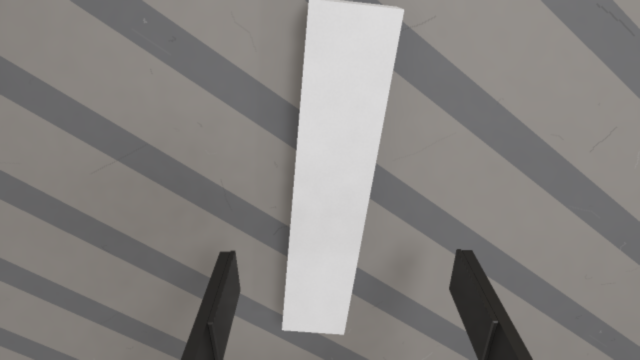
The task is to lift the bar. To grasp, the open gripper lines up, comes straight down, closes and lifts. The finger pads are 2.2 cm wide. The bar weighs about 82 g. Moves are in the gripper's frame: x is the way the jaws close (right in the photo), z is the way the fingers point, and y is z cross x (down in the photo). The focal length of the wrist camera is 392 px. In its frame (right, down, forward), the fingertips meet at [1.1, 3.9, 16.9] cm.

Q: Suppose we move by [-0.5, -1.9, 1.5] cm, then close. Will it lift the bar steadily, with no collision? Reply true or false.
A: false

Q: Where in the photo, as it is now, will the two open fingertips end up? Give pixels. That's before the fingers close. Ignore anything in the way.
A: [228, 214] and [436, 213]

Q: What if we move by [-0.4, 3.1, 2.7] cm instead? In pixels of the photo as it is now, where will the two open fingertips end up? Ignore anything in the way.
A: [246, 281] and [419, 280]

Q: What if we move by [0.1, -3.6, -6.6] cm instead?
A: [176, 339] and [561, 337]
